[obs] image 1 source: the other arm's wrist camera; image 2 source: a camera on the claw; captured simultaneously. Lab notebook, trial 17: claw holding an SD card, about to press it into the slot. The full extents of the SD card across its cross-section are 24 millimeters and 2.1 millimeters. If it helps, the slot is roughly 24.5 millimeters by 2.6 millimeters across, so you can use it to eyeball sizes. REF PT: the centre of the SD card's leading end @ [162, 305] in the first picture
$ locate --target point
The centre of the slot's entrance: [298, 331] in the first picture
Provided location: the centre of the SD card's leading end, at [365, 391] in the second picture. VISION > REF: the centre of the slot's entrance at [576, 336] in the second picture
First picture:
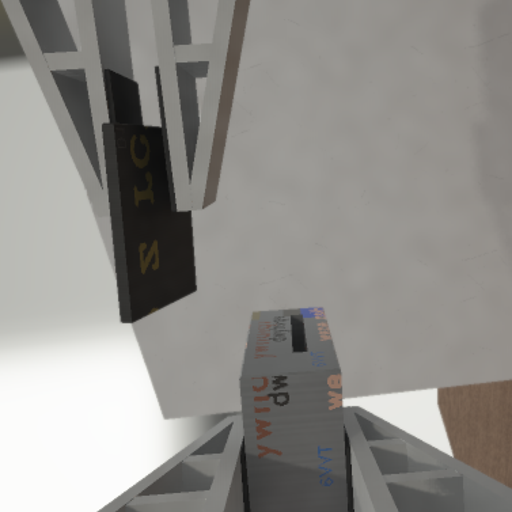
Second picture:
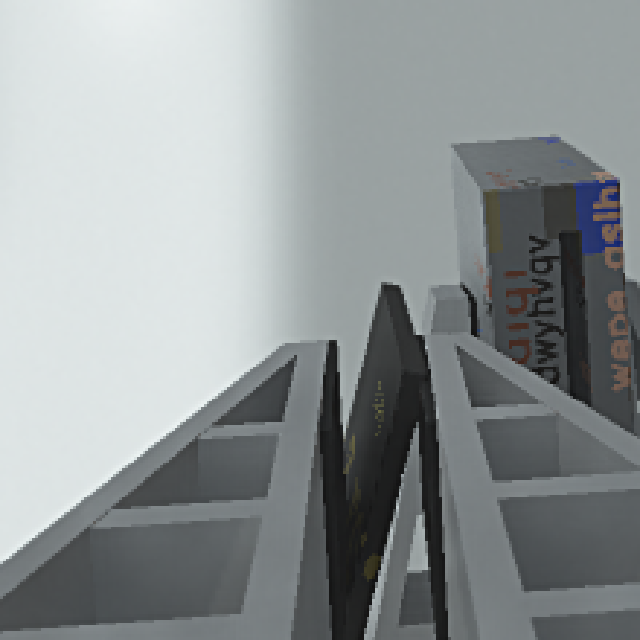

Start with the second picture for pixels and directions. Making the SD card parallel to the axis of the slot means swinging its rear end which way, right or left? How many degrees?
Left, 1°

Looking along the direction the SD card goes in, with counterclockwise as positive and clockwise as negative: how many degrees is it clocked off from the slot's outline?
-18°

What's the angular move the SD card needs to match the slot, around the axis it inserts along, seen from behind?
18 degrees counterclockwise

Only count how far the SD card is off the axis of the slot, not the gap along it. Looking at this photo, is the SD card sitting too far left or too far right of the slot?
It's sitting too far left.

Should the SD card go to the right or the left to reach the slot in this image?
The right

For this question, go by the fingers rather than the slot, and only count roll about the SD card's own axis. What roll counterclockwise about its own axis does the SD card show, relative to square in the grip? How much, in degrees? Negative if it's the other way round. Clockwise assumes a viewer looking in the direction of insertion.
-17
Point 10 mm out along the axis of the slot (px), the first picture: [294, 280]
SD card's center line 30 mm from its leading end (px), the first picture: [149, 138]
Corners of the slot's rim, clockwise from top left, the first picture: [290, 315], [302, 314], [307, 351], [292, 352]
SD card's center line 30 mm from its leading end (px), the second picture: [380, 503]
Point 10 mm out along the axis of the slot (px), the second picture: [593, 362]
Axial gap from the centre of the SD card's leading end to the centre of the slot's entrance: 7.3 mm
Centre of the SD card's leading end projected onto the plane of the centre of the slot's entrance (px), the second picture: [364, 371]
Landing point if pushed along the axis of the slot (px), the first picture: [166, 343]
